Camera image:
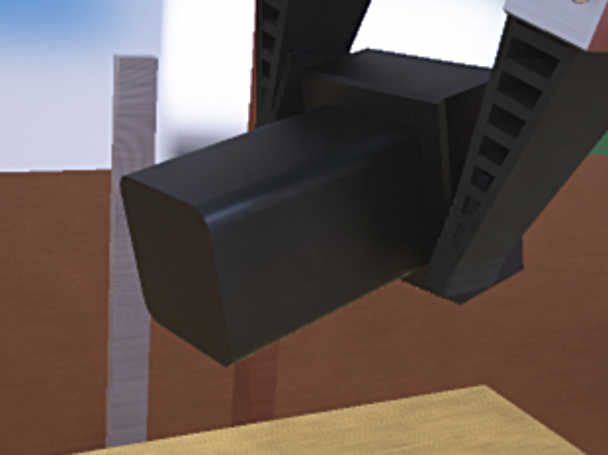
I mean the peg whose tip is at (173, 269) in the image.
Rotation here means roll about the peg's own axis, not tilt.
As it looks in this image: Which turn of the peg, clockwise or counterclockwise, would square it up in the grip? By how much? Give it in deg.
clockwise, 17°
